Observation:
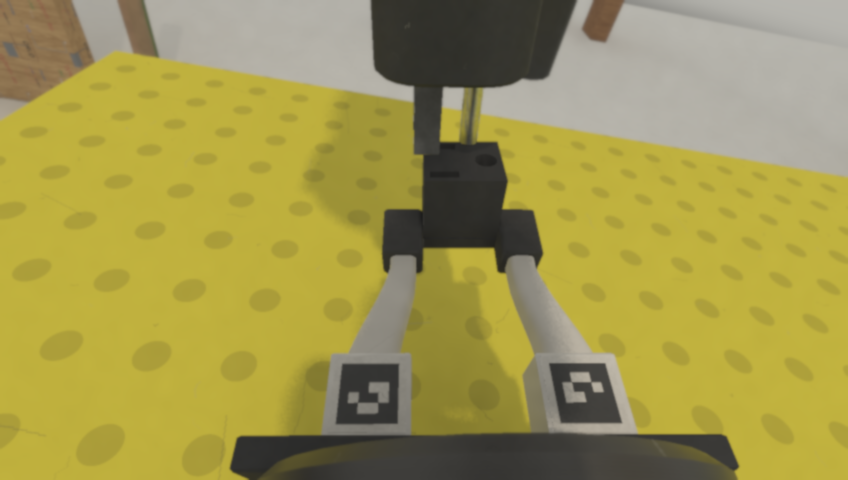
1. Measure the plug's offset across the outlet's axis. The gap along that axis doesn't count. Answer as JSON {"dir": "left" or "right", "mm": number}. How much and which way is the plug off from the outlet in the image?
{"dir": "left", "mm": 5.1}

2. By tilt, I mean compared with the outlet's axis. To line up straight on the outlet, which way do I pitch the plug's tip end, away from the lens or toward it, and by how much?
Away from the lens, 3°

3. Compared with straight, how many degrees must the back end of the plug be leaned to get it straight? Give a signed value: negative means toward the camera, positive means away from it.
-3°

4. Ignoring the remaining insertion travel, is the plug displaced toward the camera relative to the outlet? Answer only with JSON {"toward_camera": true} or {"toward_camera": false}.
{"toward_camera": false}

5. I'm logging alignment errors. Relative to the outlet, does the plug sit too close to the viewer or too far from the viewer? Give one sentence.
It sits too far from the viewer.
